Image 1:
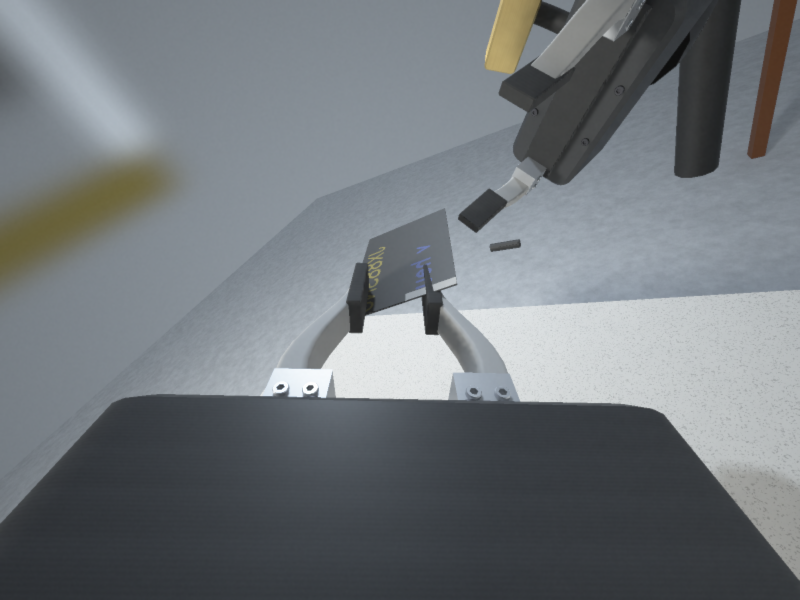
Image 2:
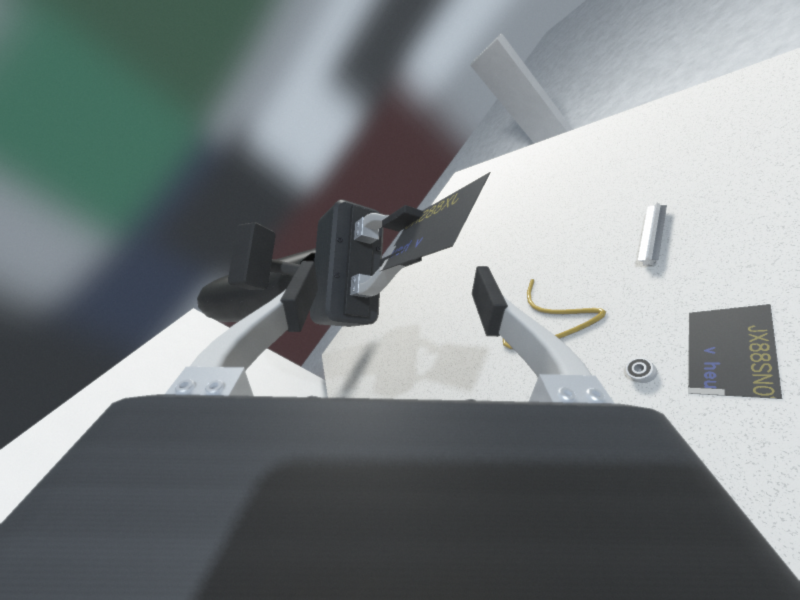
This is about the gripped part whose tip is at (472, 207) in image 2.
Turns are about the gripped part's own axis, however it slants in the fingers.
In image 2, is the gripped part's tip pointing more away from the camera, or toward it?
Toward

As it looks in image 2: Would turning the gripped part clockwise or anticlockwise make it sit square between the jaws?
Anticlockwise
